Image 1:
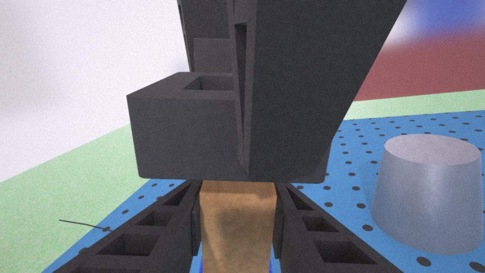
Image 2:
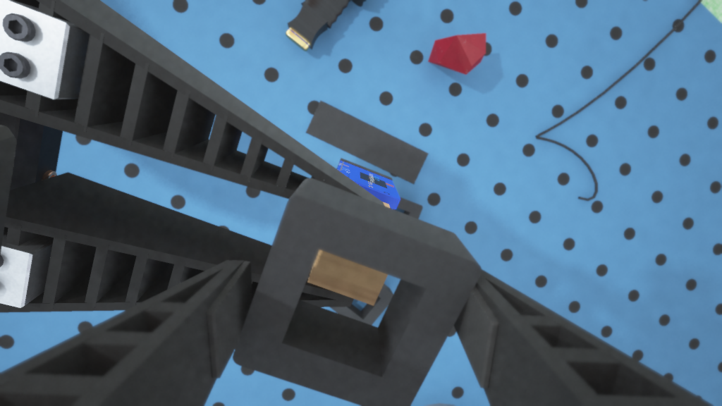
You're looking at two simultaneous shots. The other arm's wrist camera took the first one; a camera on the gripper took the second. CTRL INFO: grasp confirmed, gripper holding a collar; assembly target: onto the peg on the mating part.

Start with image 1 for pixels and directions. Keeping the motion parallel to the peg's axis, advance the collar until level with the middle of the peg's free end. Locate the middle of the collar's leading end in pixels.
(233, 175)

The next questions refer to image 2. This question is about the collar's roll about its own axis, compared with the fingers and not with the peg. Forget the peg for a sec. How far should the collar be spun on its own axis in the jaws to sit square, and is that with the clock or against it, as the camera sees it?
19.6 degrees against the clock

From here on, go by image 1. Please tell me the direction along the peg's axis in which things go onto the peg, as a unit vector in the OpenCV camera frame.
[-0.03, 0.93, 0.37]

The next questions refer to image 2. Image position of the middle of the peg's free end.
(353, 263)

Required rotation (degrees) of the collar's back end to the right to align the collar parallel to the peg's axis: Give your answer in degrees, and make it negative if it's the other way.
-0.1

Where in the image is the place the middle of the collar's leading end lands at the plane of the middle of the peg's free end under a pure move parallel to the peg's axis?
(354, 258)

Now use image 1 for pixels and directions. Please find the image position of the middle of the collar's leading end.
(234, 143)

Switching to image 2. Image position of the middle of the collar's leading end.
(353, 276)

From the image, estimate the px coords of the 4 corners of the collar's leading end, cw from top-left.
(305, 175), (459, 234), (395, 363), (254, 315)

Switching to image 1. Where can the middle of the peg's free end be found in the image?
(238, 174)

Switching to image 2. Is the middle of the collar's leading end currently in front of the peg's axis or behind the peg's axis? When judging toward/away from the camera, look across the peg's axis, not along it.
in front

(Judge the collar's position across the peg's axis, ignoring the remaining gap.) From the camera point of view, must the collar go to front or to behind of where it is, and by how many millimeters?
To behind, 2 mm

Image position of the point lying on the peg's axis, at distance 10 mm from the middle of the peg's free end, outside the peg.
(353, 279)

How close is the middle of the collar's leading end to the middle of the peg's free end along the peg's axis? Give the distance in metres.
0.012 m

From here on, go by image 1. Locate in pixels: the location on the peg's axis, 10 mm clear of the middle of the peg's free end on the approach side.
(239, 147)

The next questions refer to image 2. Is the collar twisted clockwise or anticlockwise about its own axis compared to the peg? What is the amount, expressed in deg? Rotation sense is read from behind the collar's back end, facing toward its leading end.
0.0°

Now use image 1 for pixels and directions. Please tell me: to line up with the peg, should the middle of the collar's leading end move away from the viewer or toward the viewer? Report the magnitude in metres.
away, 0.001 m

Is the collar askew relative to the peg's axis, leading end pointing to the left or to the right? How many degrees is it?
right, 0.2°
